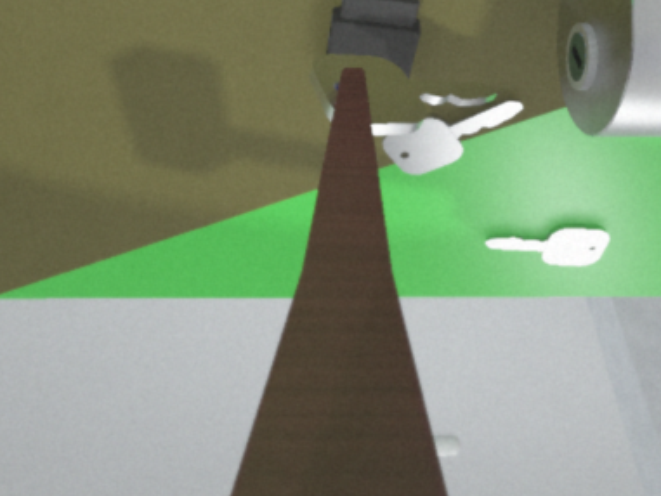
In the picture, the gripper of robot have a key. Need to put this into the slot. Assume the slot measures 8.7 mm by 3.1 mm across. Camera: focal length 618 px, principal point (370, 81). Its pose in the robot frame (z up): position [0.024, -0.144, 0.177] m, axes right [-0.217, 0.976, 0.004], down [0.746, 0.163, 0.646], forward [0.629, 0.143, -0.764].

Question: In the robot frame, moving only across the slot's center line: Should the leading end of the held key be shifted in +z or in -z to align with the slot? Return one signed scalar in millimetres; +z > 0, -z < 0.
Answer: 0.8
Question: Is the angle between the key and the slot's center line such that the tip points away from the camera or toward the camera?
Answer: away
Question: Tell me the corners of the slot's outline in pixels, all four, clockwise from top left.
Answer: (574, 43), (582, 62), (579, 70), (571, 51)
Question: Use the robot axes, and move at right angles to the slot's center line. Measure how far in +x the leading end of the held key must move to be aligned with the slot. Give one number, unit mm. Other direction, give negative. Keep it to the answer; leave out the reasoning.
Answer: -14.5
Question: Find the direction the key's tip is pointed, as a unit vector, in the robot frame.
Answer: [0.14, 0.92, -0.36]
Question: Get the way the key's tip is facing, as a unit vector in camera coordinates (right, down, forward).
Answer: [0.87, 0.02, 0.50]
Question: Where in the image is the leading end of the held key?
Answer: (493, 93)
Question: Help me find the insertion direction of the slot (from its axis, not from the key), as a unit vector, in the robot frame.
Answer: [-0.20, 0.98, 0.00]
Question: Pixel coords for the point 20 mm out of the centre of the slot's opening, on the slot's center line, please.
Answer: (505, 56)
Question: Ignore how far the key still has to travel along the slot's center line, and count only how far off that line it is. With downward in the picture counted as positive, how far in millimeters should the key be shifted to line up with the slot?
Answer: -10.9 mm
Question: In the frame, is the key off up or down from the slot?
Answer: down
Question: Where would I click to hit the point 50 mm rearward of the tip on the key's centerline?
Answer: (342, 92)
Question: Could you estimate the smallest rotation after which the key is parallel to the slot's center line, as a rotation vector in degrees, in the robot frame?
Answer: [21, 4, 19]
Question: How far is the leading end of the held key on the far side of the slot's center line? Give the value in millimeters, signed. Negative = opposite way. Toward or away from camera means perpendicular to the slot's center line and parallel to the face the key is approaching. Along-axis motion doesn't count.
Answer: 10.0
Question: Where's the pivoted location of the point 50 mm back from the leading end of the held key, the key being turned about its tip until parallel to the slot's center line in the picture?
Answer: (324, 92)
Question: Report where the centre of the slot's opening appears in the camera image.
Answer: (576, 56)
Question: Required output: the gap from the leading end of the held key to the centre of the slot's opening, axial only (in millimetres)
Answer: 21.3 mm
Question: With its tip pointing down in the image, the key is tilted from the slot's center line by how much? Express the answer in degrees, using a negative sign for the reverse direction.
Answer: 1
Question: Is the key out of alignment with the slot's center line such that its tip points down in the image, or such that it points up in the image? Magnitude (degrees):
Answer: down, 1°
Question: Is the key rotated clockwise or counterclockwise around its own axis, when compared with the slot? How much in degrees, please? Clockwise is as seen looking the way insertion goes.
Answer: Unclear from this view: somewhere between 22° clockwise and 8° counterclockwise. A closer look or another angle would help.
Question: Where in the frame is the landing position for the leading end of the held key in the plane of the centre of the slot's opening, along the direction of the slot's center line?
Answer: (564, 94)
